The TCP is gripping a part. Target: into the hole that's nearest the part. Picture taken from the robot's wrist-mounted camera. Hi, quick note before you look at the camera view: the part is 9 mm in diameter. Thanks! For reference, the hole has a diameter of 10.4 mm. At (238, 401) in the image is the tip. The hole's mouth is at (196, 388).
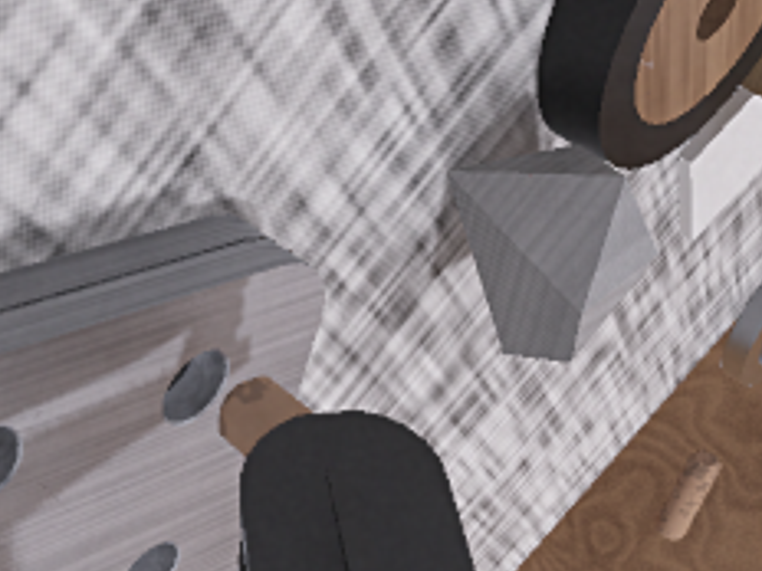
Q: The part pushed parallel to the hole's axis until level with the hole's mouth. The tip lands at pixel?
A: (198, 369)
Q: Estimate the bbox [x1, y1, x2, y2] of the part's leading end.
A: [219, 380, 256, 421]
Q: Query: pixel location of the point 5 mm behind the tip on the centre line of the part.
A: (266, 424)
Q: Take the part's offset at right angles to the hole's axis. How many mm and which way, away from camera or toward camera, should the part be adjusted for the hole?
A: 2.4 mm away from the camera.
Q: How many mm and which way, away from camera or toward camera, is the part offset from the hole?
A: 2.4 mm toward the camera.
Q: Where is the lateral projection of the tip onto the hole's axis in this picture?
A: (235, 420)
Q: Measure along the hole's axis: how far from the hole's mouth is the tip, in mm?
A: 7.2 mm
